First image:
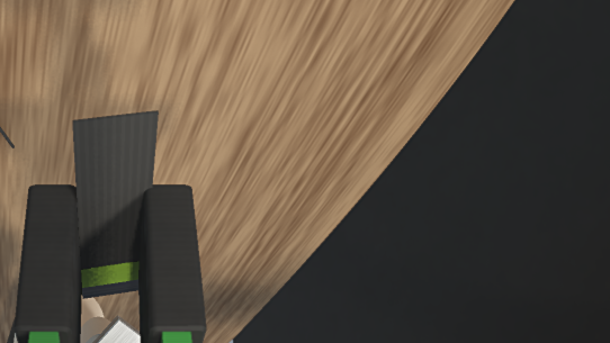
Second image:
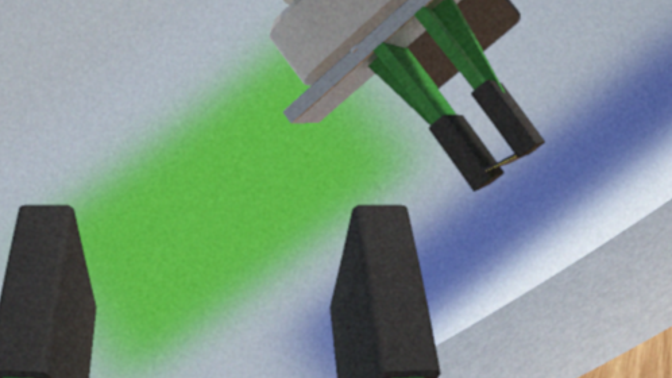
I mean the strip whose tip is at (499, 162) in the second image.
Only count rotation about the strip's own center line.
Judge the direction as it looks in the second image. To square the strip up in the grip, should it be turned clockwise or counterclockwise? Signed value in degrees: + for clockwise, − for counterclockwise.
-10
